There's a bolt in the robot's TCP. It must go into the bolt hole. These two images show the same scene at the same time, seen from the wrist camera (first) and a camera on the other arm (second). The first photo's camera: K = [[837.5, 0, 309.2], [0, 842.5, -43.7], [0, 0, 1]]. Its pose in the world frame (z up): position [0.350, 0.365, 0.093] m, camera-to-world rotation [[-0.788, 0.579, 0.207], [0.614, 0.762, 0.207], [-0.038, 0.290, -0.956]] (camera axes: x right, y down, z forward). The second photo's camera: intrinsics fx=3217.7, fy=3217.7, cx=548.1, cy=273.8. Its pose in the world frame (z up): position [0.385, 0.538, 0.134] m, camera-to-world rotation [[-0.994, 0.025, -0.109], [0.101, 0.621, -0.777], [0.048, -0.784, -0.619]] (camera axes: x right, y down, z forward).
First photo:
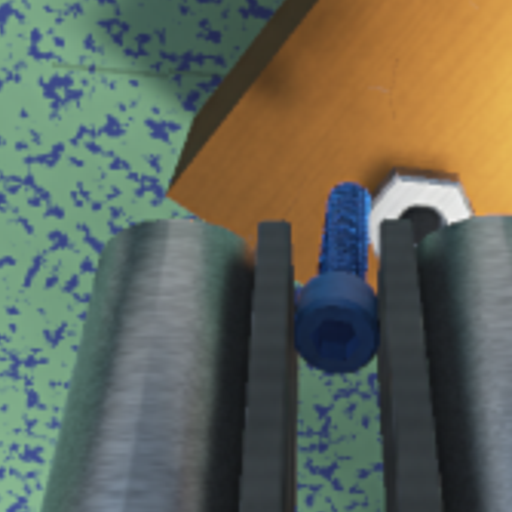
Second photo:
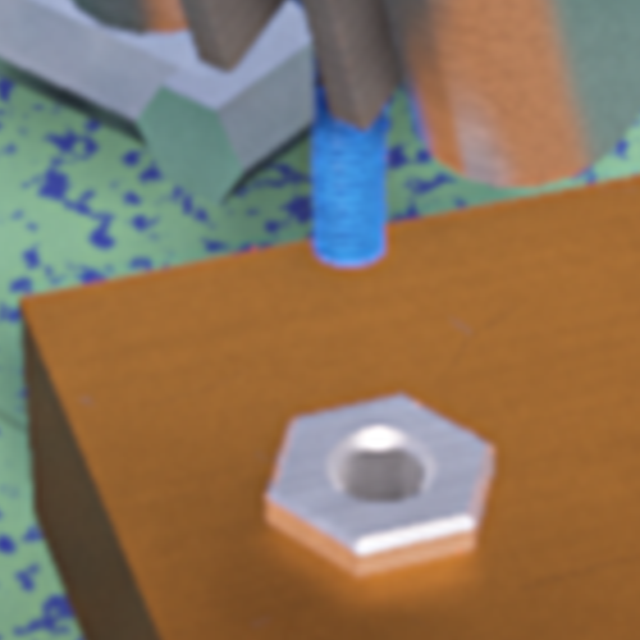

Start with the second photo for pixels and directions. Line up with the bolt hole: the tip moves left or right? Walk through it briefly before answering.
Tip at (349, 247), bolt hole at (381, 466)
Gap along the axis ≈ 6.8 mm
Pushed straight in, it lands at (347, 343)
Its miss has a component of 35.5 px left
Scale that way ≈ 18.35 px/mm
Offset = 35.5 / 18.35 = 1.9 mm
Final answer: Right
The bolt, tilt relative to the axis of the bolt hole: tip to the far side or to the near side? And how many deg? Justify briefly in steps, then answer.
If it were straight, the bolt would be seen about 52° from end-on
It's seen about 57° from end-on
Its rear end leans 57 - 52 = 5° to the far side, so its tip points to the near side
Final answer: 5° to the near side
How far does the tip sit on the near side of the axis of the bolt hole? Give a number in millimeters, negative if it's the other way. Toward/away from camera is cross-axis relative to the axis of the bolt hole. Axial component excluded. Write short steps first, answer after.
The second photo: tip at (349, 247), bolt hole at (381, 466)
The first photo: tip at (349, 200), bolt hole at (420, 228)
Let g be the gap along the axis, d the offset away from the second photo's camera, and s the offset to the right in the second photo
s ≈ -1.9 mm
In the second photo it looks 11.9 mm out along the axis: 0.75 g + 0.67 d + 0.01 s = 11.9
In the first photo it looks -3.1 mm out along the axis: 0.57 g - 0.74 d - 0.34 s = -3.1
Solving: g = 6.7 mm, d = 10.3 mm
Final answer: -10.3
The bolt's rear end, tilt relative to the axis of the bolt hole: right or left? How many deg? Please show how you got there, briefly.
Tip at (349, 247)
10 mm back along its center line: (349, 88)
If it were straight, that would be at (351, 97)
The difference has a component of 2.0 px left
At about 19.01 px/mm, that's 2.0 / 19.01 = 0.1 mm
Its rear end leans asin(0.1 / 10) = 1° that way, so its tip points right
Final answer: 1° left
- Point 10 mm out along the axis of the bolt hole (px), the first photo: (429, 294)
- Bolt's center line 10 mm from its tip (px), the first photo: (343, 263)
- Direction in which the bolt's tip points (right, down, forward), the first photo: [0.10, -0.22, 0.97]
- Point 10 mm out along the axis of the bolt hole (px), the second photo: (384, 321)
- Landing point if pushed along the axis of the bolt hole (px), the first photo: (348, 162)
